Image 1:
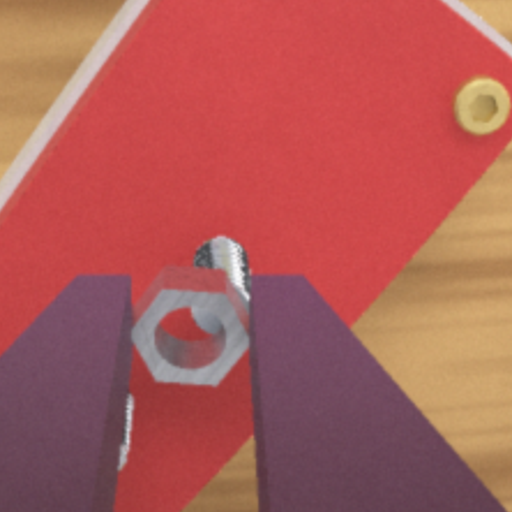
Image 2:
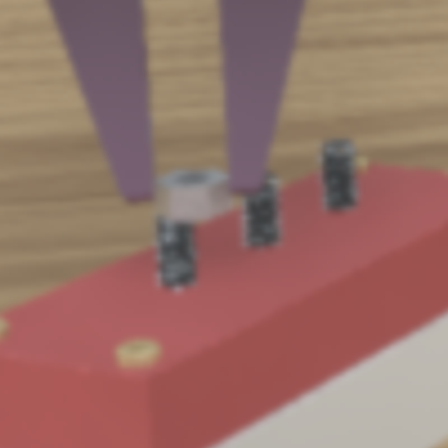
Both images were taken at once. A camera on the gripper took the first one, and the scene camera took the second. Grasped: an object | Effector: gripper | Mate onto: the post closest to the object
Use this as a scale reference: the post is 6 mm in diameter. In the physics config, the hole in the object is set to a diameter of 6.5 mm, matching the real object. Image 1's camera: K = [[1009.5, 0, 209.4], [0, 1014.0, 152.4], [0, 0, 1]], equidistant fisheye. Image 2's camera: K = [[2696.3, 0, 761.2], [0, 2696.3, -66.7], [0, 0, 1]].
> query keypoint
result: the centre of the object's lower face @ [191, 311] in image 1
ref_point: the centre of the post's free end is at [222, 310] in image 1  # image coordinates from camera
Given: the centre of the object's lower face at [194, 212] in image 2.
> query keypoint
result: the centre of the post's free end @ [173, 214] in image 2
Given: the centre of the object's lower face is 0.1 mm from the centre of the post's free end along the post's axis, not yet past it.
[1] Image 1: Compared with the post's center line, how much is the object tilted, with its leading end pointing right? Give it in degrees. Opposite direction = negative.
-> 0.0
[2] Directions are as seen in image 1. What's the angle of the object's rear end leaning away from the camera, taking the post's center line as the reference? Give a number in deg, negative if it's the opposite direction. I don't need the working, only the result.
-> 0.0
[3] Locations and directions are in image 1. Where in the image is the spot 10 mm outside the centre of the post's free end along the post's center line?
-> [223, 366]
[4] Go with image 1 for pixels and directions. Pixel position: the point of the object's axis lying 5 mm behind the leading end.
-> [190, 338]
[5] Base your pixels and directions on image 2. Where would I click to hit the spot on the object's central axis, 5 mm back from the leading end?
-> [192, 179]
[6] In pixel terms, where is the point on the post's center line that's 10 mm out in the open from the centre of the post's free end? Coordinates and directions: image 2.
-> [169, 148]
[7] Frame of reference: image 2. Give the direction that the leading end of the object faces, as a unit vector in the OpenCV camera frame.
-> [0.02, 0.98, 0.18]
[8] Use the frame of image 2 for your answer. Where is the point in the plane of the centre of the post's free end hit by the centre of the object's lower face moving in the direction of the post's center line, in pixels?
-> [194, 213]
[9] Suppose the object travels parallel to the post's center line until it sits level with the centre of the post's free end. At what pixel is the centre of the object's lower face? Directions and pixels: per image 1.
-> [191, 310]
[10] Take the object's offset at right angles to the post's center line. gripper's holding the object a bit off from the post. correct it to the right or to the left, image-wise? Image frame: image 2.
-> to the left
